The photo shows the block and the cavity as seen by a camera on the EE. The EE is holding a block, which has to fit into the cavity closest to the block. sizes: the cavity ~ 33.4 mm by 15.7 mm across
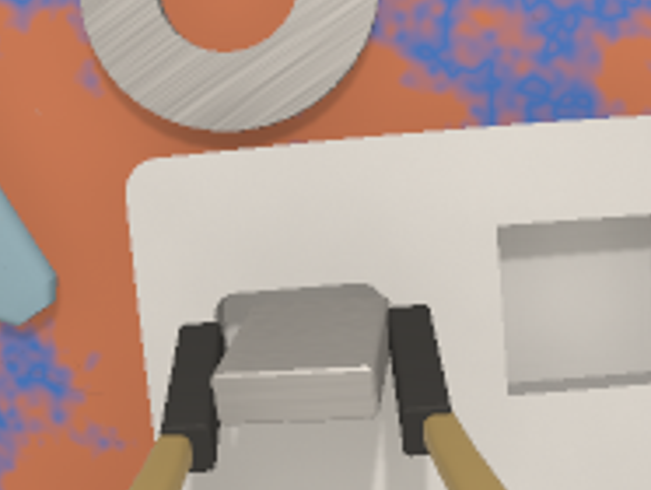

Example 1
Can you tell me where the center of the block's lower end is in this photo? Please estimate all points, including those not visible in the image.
(321, 322)
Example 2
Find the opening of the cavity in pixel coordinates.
(300, 327)
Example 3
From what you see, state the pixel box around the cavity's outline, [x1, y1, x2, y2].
[211, 281, 389, 373]
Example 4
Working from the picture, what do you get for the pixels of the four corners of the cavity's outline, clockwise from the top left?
(211, 295), (382, 281), (389, 360), (220, 373)
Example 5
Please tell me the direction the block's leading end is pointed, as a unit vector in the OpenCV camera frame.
[0.17, -0.35, 0.92]
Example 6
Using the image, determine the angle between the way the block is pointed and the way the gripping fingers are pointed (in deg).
12
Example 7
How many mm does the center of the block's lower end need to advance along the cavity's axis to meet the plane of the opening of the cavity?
Can't tell exactly when looking along the axis: probably 0 to 18 mm. A side view would settle it.
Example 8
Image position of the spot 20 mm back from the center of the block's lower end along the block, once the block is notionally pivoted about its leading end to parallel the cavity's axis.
(312, 341)
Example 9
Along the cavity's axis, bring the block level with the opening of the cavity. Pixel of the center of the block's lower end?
(323, 317)
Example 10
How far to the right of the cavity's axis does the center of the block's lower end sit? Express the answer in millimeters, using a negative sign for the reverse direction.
4.6
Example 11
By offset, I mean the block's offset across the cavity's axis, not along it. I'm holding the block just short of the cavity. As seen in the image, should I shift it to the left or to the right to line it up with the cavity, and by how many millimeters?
To the left, 4.6 mm
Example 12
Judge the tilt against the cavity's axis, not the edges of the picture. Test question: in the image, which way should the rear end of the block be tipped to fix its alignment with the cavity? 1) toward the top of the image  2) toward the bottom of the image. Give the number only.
1
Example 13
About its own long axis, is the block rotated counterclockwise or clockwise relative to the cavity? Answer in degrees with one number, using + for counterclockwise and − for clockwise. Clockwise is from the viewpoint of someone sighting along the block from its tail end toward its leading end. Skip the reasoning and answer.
0
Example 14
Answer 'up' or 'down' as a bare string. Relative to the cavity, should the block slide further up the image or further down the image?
down
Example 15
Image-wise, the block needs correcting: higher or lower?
Lower
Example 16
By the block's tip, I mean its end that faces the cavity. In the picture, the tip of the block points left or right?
right
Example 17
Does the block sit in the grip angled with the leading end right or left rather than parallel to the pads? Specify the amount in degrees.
8° right
